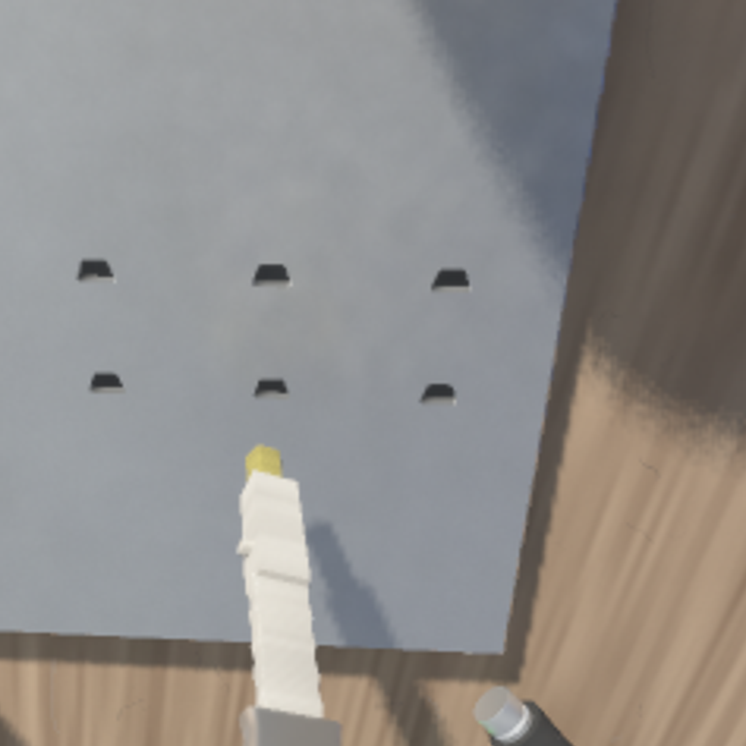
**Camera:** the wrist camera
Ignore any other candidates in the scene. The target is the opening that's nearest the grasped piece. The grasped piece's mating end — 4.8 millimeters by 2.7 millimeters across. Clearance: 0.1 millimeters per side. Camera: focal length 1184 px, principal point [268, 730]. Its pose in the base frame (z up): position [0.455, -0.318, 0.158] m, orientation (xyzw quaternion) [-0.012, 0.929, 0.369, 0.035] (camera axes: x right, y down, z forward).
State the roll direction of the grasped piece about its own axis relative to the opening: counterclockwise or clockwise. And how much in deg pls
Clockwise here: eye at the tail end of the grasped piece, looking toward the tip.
Clockwise, 22°
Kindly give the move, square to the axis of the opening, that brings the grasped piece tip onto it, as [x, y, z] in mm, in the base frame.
[0.1, -3.2, 0.0]
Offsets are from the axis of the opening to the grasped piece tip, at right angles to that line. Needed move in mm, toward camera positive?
3.2 mm
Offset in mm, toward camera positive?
-3.2 mm
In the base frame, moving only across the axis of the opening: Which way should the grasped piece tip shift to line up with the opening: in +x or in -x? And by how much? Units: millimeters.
+x, 0.1 mm
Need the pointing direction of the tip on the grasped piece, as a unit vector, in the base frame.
[0.14, -0.18, -0.97]
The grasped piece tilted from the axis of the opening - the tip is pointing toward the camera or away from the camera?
Toward
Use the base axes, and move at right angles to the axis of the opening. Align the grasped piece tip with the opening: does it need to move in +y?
No
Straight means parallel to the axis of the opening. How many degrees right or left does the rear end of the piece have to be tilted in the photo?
9° left.
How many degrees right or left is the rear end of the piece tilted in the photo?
9° right.
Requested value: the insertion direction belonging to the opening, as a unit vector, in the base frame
[0.00, 0.00, -1.00]
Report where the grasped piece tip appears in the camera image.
[265, 454]
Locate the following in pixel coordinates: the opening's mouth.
[271, 388]
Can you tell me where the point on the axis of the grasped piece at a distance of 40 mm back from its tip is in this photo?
[288, 694]
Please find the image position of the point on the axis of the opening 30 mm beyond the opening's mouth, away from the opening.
[253, 509]
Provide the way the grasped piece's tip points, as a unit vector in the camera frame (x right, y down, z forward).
[-0.06, -0.81, 0.59]
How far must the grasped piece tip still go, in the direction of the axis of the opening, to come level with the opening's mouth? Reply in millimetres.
12.0 mm
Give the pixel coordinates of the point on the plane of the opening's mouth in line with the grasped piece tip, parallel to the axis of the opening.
[272, 410]
